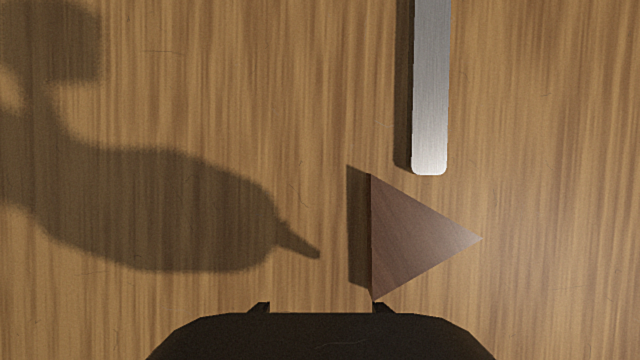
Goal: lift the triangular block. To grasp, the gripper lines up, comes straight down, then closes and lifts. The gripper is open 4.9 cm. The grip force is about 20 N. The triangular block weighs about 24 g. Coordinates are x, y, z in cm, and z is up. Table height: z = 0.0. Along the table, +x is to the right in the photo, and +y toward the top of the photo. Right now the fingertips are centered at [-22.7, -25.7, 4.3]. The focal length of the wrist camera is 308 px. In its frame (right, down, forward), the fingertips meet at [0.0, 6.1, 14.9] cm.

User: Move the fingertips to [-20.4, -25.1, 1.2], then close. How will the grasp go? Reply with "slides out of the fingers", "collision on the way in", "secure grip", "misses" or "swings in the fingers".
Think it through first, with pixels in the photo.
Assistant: Open fingertips: [319, 272] and [403, 272]
Their height above the table: 1.2 cm
Way in: a finger hits the triangular block at [408, 278].
Answer: collision on the way in

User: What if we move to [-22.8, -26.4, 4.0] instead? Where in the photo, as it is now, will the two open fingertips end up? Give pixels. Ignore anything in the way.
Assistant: [269, 317] and [369, 317]

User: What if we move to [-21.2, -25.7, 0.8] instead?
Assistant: [305, 278] and [387, 279]

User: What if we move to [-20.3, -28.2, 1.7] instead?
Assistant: [319, 329] and [405, 329]

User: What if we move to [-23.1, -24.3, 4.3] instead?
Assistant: [261, 279] and [363, 279]

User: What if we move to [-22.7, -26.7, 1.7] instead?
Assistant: [277, 303] and [364, 303]

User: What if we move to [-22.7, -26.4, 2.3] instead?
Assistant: [276, 303] and [365, 303]

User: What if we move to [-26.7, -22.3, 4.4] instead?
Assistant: [184, 239] and [288, 239]
